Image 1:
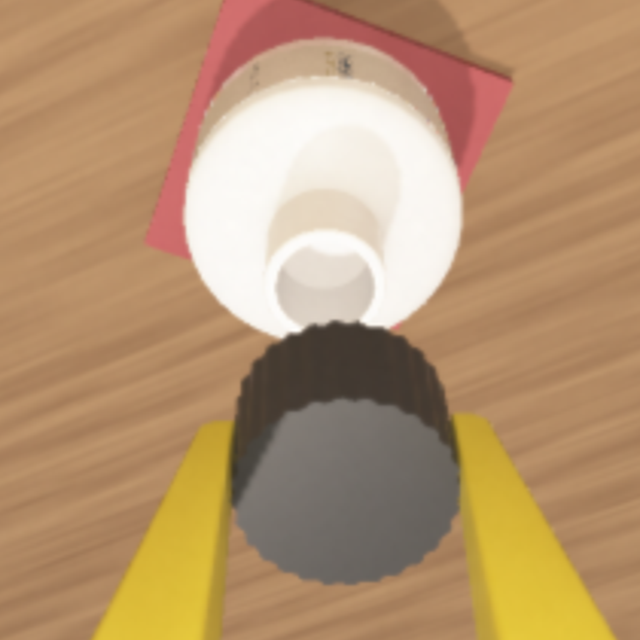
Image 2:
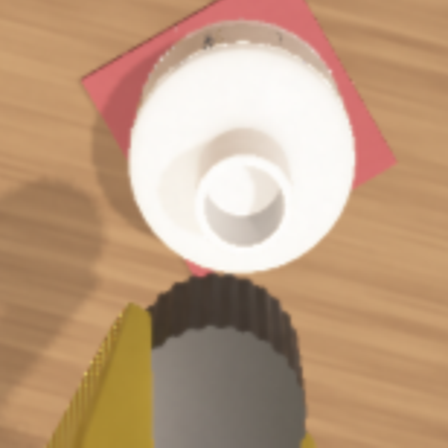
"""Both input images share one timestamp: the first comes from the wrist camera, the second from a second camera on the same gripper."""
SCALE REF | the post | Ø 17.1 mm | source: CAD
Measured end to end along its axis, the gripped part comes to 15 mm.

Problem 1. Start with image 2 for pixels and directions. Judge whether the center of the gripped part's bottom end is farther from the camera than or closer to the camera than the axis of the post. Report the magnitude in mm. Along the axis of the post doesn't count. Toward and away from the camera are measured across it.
3.8 mm farther
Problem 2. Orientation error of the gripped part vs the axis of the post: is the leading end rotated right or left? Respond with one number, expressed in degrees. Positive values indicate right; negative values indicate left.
0.3
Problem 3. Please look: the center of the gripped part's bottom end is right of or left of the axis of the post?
left
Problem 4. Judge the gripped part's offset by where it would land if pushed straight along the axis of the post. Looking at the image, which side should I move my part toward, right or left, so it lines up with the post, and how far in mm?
Right, 4.9 mm
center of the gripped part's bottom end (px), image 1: (340, 413)
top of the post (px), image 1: (325, 288)
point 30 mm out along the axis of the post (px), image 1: (328, 401)
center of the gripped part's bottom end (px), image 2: (215, 357)
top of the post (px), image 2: (244, 206)
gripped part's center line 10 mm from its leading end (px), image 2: (214, 396)
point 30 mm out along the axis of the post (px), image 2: (248, 285)
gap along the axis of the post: 42.6 mm
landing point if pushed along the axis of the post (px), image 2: (216, 229)
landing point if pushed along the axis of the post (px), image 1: (334, 247)
